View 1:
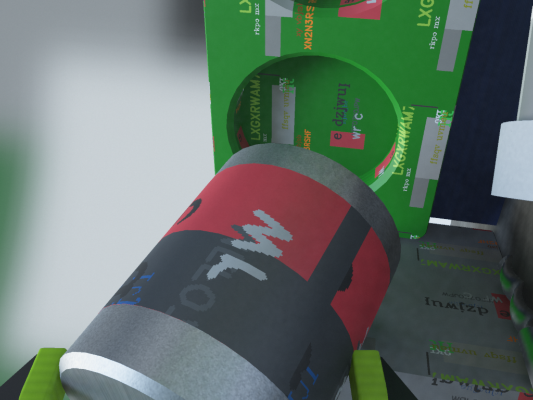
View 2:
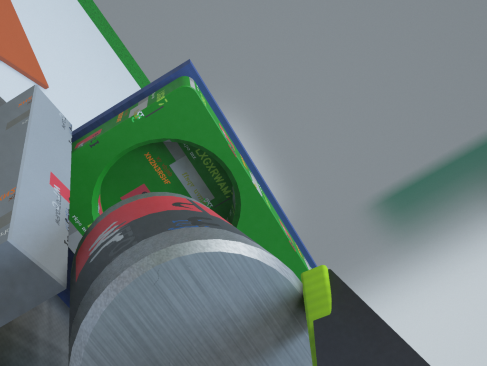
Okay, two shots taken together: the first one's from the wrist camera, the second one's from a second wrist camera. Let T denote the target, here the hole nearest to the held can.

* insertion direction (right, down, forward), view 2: [-0.13, -0.39, 0.91]
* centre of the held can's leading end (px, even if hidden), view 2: [156, 272]
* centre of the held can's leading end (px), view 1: [307, 219]
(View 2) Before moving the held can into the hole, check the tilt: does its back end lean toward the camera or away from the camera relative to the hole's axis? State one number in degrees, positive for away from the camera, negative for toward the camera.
-16
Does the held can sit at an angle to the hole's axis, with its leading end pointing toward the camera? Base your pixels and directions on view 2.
no
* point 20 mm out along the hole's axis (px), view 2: [167, 232]
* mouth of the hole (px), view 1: [313, 136]
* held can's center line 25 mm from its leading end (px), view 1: [264, 287]
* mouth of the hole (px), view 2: [167, 208]
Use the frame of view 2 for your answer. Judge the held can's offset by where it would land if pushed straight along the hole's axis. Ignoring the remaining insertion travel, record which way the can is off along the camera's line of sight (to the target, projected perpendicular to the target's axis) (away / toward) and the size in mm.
Away, 2 mm
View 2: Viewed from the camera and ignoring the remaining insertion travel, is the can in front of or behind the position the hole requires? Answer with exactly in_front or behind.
behind
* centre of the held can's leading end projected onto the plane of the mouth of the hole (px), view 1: [325, 137]
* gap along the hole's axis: 42 mm
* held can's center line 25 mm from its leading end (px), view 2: [170, 298]
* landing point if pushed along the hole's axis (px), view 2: [159, 214]
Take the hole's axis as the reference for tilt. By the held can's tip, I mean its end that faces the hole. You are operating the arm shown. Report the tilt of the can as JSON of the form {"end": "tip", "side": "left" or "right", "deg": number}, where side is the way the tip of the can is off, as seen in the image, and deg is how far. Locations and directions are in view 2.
{"end": "tip", "side": "left", "deg": 9}
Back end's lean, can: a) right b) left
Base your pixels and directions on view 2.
a
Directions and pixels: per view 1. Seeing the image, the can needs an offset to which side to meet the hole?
The left
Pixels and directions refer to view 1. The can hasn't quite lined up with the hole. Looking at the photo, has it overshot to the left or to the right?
It has overshot to the right.
